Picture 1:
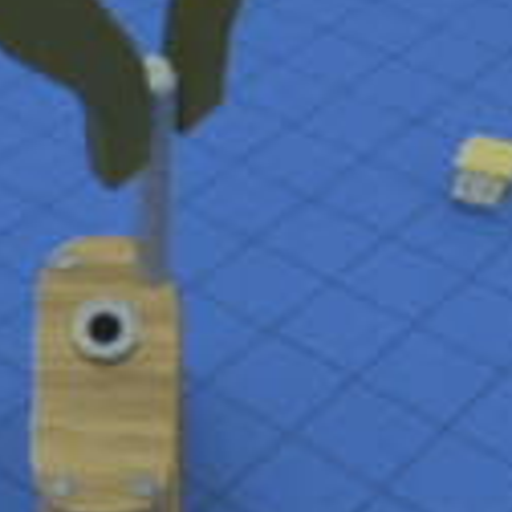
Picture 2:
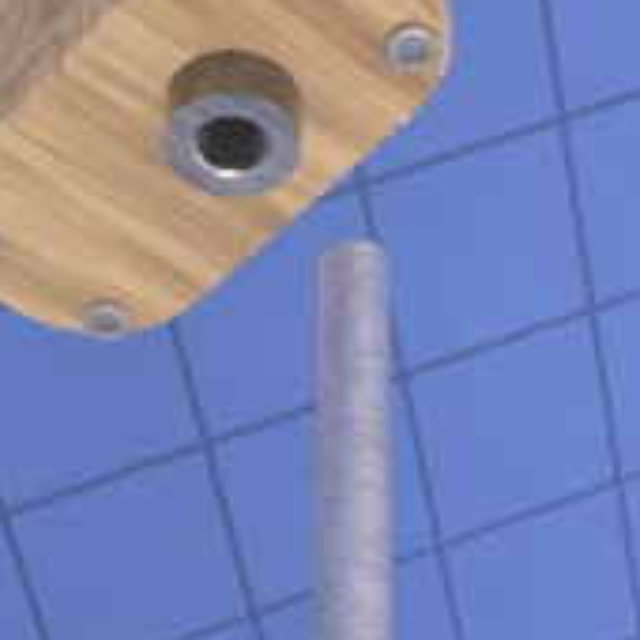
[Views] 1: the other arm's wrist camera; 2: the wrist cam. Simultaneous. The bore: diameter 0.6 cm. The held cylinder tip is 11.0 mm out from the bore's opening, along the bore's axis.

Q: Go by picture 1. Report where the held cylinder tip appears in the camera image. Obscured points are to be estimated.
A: [152, 275]
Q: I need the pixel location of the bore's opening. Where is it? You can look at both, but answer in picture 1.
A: [104, 327]
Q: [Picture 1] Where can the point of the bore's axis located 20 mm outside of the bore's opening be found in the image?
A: [101, 285]
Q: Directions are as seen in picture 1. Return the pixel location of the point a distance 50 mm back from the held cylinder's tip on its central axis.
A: [153, 136]
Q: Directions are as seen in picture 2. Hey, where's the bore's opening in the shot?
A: [232, 146]
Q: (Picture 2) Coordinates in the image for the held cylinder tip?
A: [354, 257]
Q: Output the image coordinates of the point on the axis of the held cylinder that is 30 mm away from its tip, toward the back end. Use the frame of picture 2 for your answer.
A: [353, 567]
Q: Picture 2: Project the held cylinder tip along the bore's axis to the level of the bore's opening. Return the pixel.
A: [354, 160]
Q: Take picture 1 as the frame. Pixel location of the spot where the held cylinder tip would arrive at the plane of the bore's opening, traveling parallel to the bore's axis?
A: [152, 298]
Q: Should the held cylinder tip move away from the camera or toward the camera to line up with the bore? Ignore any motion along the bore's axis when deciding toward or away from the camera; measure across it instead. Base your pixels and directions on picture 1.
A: toward
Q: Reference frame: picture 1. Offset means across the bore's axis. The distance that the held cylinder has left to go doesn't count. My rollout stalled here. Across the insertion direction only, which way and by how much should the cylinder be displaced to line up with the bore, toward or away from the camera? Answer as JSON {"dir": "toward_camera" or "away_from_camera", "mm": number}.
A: {"dir": "toward_camera", "mm": 5.1}
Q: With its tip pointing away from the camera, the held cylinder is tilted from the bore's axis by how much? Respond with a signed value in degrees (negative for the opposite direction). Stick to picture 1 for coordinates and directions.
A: 0
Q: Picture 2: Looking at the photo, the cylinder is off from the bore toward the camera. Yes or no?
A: No
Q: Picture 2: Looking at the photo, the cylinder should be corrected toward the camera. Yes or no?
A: Yes
